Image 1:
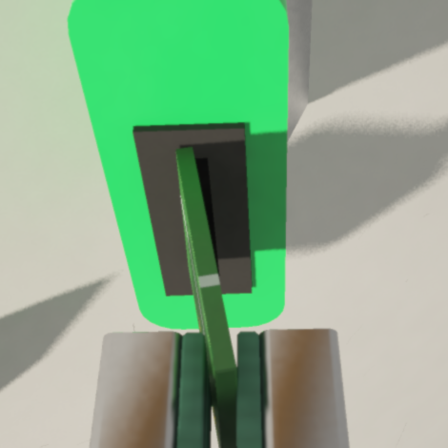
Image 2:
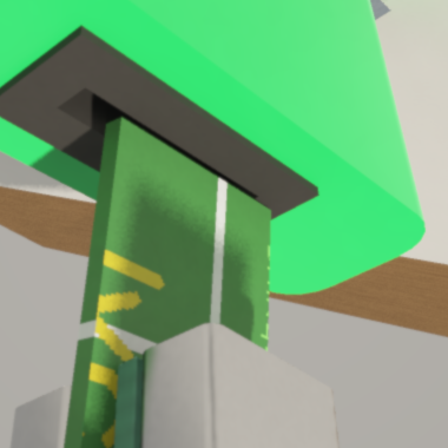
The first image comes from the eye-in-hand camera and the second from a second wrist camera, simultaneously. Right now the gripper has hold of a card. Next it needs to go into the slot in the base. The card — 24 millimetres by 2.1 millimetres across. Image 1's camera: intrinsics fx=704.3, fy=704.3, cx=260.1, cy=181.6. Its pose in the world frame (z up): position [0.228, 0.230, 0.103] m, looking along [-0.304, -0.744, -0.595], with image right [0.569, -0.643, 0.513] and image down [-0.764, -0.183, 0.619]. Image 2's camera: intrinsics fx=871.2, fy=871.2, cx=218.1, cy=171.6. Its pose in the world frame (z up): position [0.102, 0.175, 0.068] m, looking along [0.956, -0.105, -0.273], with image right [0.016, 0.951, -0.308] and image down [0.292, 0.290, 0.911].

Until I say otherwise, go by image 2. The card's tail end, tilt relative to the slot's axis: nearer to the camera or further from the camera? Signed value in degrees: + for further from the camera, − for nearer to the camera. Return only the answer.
8
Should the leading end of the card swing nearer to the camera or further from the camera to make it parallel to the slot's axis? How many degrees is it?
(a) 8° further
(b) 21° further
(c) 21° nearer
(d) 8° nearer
a
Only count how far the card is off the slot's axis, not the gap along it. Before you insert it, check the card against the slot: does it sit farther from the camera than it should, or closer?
Farther
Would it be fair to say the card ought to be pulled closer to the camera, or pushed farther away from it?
pulled
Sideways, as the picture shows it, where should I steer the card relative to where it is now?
Further left
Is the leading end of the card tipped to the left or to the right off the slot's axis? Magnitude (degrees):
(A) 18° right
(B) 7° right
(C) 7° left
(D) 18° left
B
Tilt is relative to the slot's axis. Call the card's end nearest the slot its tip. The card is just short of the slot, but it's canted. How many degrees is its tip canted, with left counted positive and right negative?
-7°
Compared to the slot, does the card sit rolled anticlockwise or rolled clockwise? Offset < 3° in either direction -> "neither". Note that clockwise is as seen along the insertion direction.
neither
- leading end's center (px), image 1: (190, 211)
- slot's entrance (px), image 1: (199, 223)
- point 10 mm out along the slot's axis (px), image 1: (197, 281)
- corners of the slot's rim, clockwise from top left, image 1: (176, 158), (207, 157), (219, 276), (193, 277)
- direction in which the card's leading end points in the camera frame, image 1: [-0.20, -0.70, 0.69]
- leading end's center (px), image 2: (195, 168)
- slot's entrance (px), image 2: (165, 155)
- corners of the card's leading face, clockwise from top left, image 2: (106, 122), (121, 115), (271, 208), (256, 213)
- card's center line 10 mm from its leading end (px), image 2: (189, 255)
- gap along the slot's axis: 0.1 cm
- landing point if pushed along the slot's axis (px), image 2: (195, 164)
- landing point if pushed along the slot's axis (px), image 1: (190, 208)
